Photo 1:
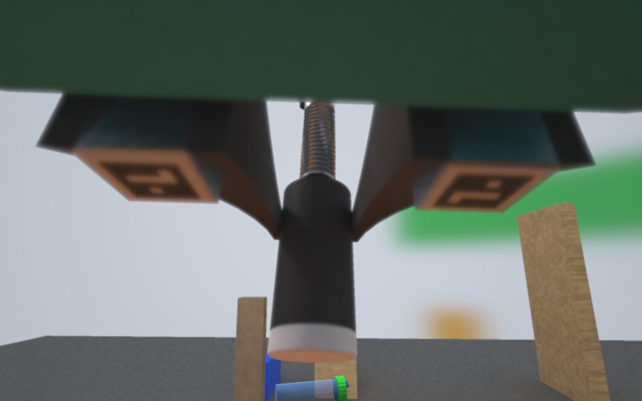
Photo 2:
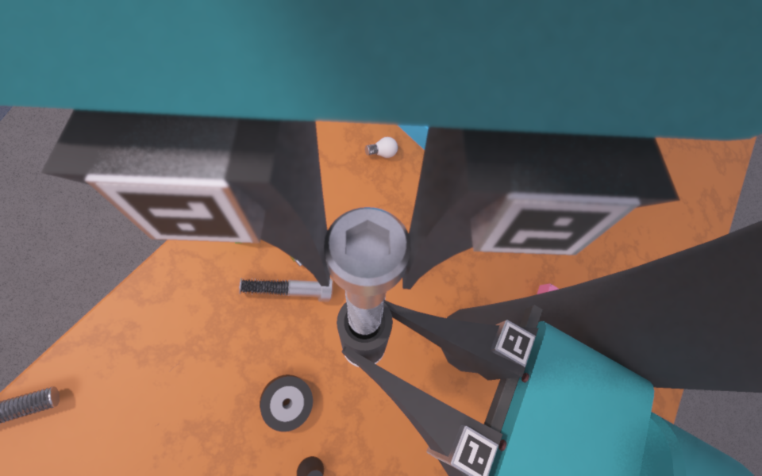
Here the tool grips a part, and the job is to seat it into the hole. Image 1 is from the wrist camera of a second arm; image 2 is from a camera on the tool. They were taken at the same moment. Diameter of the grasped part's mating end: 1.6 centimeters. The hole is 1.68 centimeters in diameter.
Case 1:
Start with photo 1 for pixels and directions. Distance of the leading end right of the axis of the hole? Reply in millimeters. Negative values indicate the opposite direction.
0
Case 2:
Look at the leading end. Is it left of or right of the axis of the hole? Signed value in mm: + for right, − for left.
0
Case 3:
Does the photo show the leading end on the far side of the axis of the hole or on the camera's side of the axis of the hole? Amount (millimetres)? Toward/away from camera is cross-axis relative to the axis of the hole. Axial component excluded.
0 mm
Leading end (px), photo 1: [317, 183]
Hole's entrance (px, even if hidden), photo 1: [317, 196]
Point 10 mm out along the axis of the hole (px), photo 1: [318, 177]
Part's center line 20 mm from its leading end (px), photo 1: [318, 148]
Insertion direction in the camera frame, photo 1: [-0.02, 0.84, -0.55]
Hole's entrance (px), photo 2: [364, 321]
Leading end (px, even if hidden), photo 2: [364, 318]
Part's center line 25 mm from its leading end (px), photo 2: [365, 303]
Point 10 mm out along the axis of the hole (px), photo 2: [365, 316]
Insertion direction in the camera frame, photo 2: [-0.05, 0.45, 0.89]
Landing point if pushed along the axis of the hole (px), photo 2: [364, 322]
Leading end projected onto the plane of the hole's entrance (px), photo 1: [316, 196]
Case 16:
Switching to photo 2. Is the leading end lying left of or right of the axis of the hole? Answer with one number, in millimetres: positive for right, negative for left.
0
